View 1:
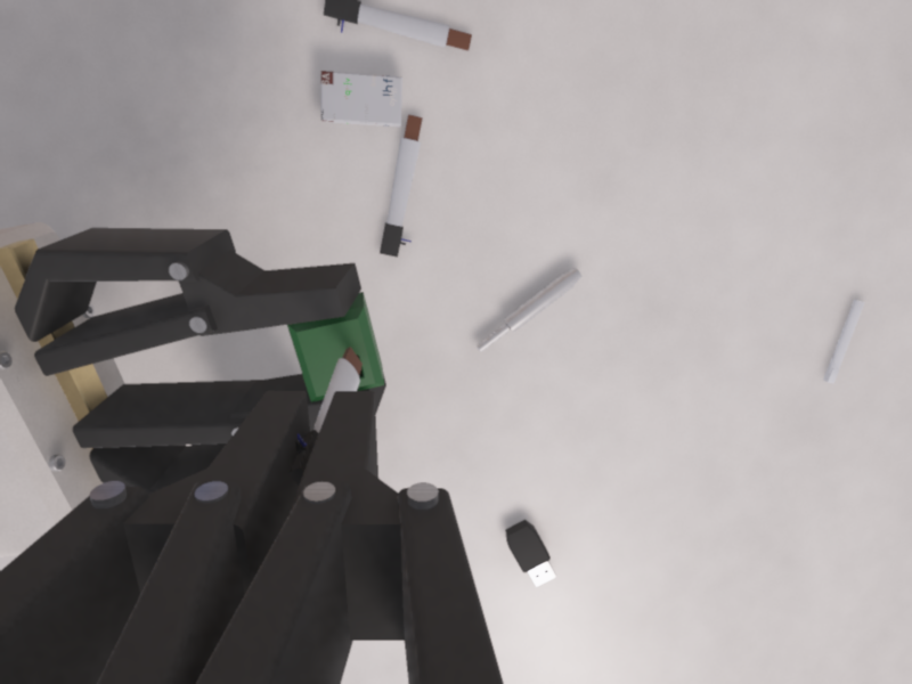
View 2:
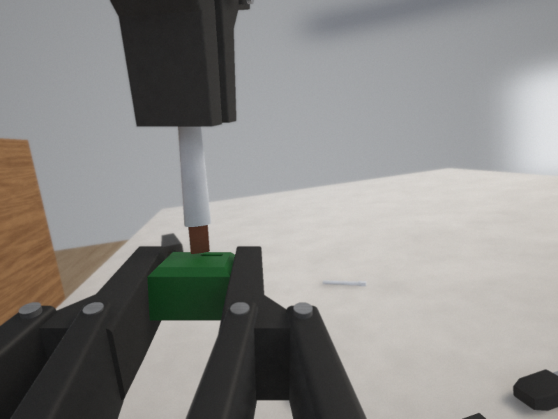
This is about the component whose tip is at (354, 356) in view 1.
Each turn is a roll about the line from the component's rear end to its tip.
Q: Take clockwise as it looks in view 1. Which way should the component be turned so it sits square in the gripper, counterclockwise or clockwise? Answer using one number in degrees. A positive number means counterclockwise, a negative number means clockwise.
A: -30
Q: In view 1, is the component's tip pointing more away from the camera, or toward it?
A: Away
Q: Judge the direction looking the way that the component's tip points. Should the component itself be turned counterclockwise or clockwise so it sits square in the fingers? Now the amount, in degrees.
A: Clockwise, 30°
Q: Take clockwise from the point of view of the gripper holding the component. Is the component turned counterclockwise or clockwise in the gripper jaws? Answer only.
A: Counterclockwise
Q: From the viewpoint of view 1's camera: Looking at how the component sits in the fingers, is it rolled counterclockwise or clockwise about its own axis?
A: Counterclockwise
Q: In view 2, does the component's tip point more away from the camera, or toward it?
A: Away
